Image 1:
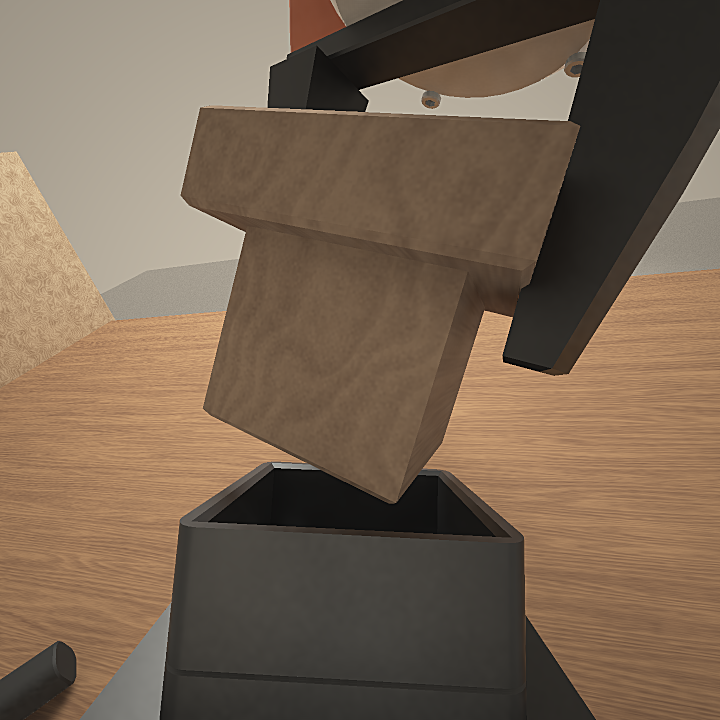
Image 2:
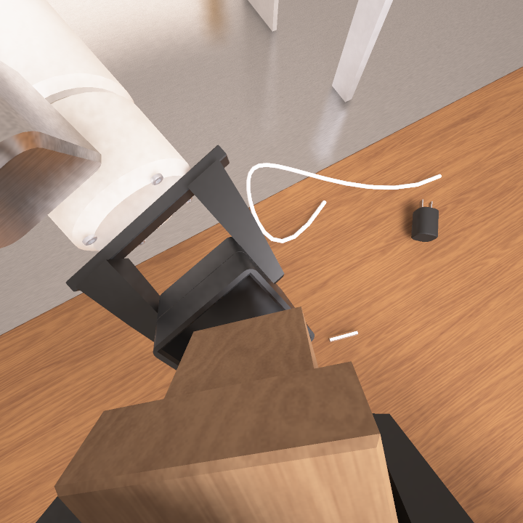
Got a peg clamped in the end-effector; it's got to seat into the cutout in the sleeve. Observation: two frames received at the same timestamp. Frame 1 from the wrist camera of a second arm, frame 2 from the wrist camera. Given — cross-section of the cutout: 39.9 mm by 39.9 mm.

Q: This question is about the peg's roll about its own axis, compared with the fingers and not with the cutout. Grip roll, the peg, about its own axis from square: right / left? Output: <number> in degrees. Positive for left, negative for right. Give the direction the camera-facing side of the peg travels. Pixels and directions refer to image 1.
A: -17
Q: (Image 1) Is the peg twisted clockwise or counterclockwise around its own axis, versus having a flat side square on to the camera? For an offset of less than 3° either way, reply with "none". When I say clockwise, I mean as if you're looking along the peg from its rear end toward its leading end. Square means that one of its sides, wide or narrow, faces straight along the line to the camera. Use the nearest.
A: clockwise
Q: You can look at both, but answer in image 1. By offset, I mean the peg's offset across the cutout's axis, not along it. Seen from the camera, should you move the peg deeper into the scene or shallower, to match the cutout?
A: Shallower
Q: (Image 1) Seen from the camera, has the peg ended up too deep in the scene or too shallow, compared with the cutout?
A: Too deep
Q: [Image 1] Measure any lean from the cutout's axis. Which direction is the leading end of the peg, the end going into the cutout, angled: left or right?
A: left
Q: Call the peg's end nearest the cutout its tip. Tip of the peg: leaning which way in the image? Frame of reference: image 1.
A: Left
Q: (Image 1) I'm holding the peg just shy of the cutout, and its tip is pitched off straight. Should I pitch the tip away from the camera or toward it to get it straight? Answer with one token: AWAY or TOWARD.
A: TOWARD
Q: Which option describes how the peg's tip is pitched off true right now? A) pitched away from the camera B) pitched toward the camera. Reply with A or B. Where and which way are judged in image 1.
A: A
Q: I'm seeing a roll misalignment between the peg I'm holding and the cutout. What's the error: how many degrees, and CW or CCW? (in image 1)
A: 21° CW
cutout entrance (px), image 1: (354, 488)
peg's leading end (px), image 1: (337, 432)
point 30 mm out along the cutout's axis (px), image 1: (361, 331)
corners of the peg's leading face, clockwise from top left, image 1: (210, 415), (310, 395), (435, 446), (389, 503)
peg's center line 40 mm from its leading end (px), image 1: (393, 236)
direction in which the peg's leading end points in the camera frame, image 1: [-0.27, 0.96, 0.10]
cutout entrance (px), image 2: (241, 343)
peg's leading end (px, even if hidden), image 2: (262, 360)
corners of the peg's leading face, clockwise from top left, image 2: (198, 331), (298, 308), (321, 387), (231, 404)
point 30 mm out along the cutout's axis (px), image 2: (265, 417)
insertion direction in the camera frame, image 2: [-0.28, -0.36, 0.89]
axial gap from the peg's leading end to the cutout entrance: 9.8 mm
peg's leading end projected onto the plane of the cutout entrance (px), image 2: (254, 342)
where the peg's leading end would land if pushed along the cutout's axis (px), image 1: (335, 483)
